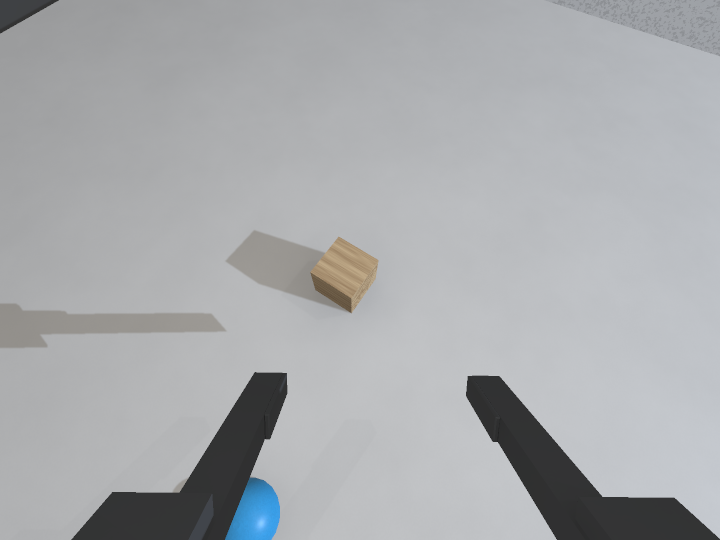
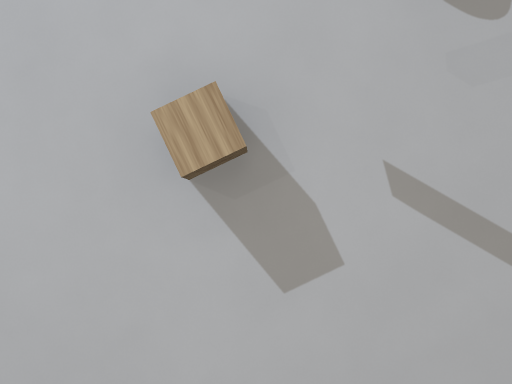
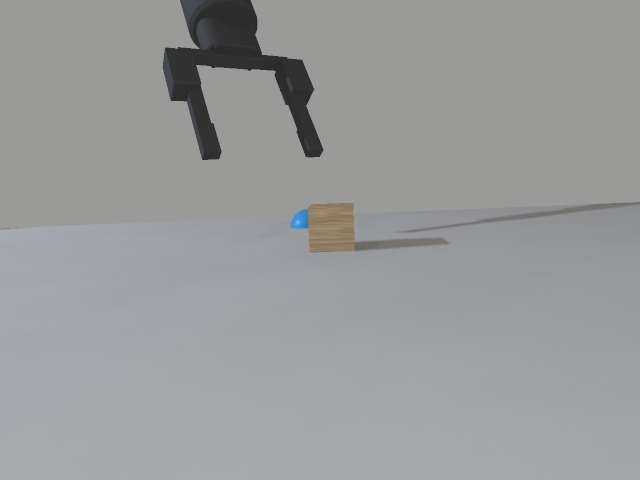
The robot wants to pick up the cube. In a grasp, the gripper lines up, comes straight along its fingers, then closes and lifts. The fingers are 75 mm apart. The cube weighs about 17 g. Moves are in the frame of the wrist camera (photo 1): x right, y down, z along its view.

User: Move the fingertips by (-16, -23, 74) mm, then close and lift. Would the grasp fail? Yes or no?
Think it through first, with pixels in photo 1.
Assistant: Open fingertips: (287, 307) and (403, 309)
Their height above the table: 11 mm
Way in: clear.
The fingers overlap it by 6 mm from their tips.
They meet a corner or a slope.
That's too steep for friction to hold.
Answer: Yes

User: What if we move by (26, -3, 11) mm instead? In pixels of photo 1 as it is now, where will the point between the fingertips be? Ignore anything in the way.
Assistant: (433, 370)
